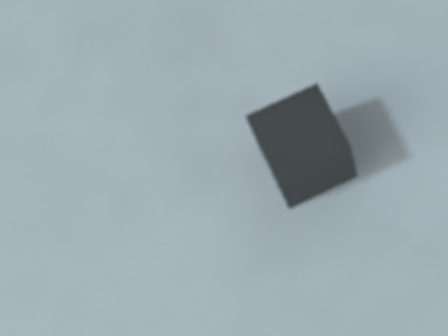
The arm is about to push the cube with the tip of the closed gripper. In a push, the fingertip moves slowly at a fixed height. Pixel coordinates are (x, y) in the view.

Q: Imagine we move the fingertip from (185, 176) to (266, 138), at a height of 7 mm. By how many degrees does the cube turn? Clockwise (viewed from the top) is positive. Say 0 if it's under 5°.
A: 47
